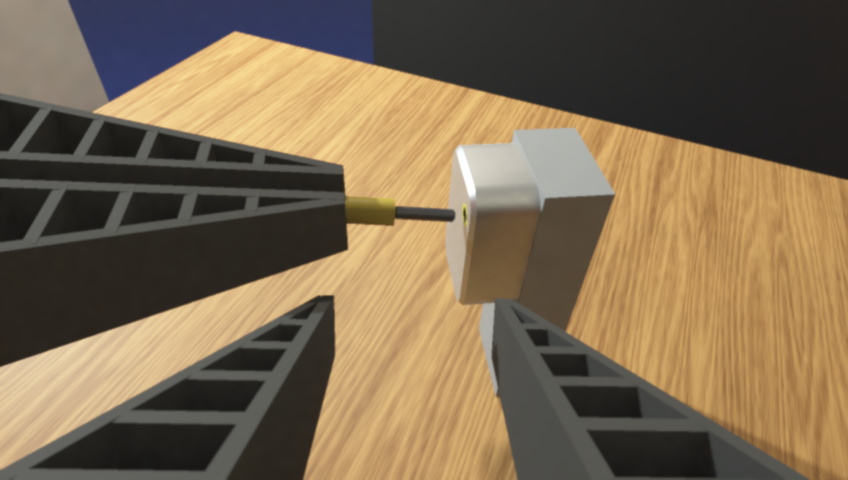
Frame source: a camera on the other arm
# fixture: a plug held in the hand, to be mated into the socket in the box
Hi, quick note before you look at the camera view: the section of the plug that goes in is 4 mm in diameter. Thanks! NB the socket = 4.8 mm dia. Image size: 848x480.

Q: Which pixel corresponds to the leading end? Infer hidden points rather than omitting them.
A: (454, 215)

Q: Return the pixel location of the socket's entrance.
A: (464, 215)

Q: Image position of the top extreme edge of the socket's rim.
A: (464, 207)

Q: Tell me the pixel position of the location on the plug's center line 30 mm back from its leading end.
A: (352, 210)

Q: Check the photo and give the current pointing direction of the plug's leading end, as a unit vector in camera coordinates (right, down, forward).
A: [0.99, 0.05, 0.13]

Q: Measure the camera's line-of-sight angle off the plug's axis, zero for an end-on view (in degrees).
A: 79°

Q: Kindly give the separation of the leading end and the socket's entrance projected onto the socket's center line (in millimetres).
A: 2.8 mm

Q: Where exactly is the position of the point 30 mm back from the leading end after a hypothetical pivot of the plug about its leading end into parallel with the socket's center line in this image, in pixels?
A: (353, 221)

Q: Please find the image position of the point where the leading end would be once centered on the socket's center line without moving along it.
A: (455, 215)

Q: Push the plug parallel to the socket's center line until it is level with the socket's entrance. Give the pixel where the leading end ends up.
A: (463, 215)

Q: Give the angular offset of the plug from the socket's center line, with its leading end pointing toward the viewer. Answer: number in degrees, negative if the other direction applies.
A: -1

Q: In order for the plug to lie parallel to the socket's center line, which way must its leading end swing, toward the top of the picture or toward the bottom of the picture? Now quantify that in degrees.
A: Up, 6°

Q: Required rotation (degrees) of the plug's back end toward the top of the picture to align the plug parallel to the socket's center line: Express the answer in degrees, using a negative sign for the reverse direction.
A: -6
